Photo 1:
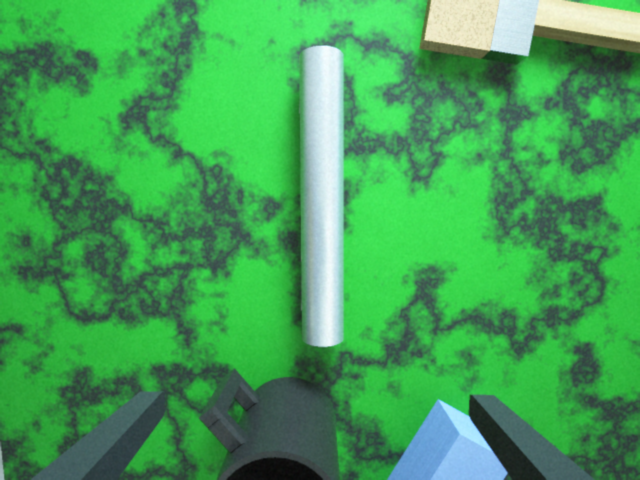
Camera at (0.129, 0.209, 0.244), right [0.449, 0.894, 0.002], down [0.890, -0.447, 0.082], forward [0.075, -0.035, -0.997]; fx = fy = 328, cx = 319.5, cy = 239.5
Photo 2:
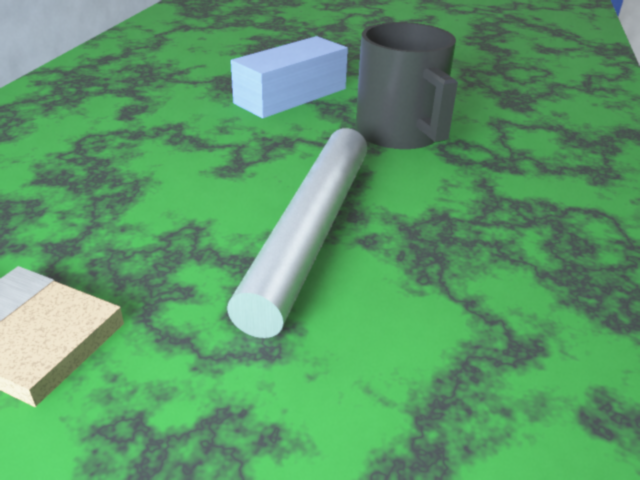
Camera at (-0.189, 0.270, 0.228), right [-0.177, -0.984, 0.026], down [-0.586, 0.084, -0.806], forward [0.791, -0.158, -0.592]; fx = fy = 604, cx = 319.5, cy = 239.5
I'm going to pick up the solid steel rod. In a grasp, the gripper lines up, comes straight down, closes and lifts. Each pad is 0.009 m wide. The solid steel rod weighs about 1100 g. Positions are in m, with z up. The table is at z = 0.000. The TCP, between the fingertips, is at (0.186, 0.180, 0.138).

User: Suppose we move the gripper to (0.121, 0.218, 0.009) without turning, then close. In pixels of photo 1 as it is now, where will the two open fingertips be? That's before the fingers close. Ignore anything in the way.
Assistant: (252, 196) and (397, 198)

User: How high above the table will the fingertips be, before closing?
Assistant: 0.009 m

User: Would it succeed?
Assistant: Yes.

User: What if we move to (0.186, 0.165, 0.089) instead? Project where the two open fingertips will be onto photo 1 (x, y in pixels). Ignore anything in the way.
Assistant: (184, 357) and (394, 359)

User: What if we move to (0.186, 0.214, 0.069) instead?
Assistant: (278, 302) and (467, 304)

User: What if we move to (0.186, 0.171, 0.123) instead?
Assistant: (164, 388) and (430, 390)

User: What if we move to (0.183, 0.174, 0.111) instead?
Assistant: (180, 364) and (425, 367)
